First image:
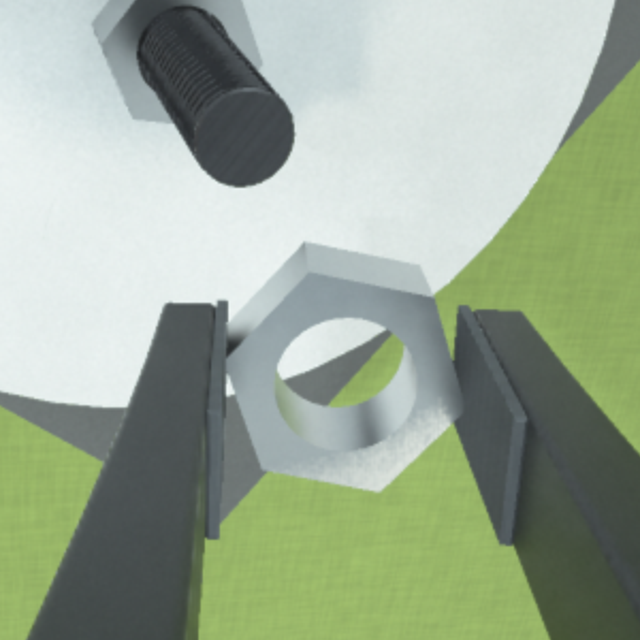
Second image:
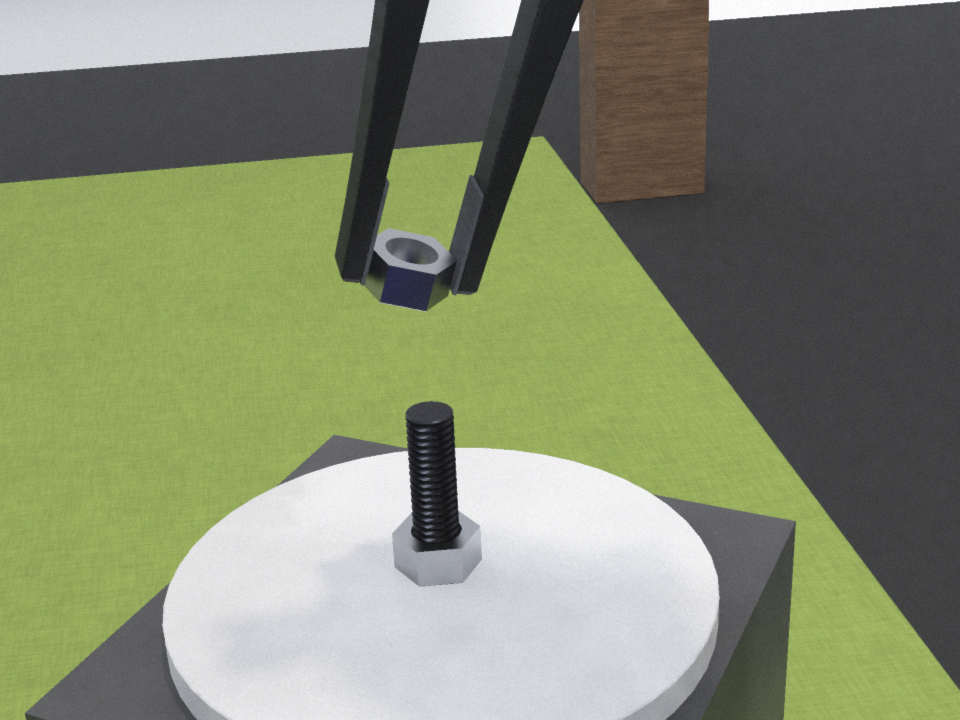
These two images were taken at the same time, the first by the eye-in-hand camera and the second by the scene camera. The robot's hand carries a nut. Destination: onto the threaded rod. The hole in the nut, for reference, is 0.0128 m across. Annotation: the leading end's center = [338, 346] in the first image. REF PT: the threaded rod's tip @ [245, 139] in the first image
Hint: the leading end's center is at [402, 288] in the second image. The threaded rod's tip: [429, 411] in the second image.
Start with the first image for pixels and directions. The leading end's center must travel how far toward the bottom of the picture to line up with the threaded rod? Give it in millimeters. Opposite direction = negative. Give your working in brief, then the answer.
Leading end at [338, 346], threaded rod at [245, 139]
Gap along the axis ≈ 28.0 mm
Pushed straight on, it lands at [263, 229]
Its miss has a component of 92.0 px toward the bottom of the picture
Scale that way ≈ 8.31 px/mm
Offset = 92.0 / 8.31 = 11.1 mm
So: -11.1

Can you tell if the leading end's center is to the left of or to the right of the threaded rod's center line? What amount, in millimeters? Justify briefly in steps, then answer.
Leading end at [338, 346], threaded rod at [245, 139]
Gap along the axis ≈ 28.0 mm
Pushed straight on, it lands at [263, 229]
Its miss has a component of 17.9 px to the right
Scale that way ≈ 8.61 px/mm
Offset = 17.9 / 8.61 = 2.1 mm
So: right, 2.1 mm

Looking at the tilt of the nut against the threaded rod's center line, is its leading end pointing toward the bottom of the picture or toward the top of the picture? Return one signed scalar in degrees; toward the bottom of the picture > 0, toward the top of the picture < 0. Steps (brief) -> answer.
Leading end at [338, 346]
10 mm back along its center line: [345, 385]
If it were straight, that would be at [372, 400]
The difference has a component of 15.8 px toward the top of the picture
At about 9.5 px/mm, that's 15.8 / 9.5 = 1.7 mm
Its tail end leans asin(1.7 / 10) = 10° that way, so its leading end points toward the bottom of the picture
So: +10

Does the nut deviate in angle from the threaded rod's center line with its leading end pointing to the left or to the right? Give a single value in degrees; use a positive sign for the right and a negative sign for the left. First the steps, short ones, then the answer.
Leading end at [338, 346]
10 mm back along its center line: [345, 385]
If it were straight, that would be at [372, 400]
The difference has a component of 26.4 px to the left
At about 10.72 px/mm, that's 26.4 / 10.72 = 2.5 mm
Its tail end leans asin(2.5 / 10) = 14° that way, so its leading end points to the right
So: +14
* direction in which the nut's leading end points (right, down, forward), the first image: [0.00, -0.38, 0.93]
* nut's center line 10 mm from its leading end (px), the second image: [411, 251]
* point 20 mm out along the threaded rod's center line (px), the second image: [424, 335]
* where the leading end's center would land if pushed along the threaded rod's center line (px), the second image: [409, 393]

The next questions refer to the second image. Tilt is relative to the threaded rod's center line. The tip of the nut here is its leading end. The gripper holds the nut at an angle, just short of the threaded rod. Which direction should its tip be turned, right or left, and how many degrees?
Right, 16 degrees

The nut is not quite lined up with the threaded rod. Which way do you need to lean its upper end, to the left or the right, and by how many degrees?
To the left, 16°
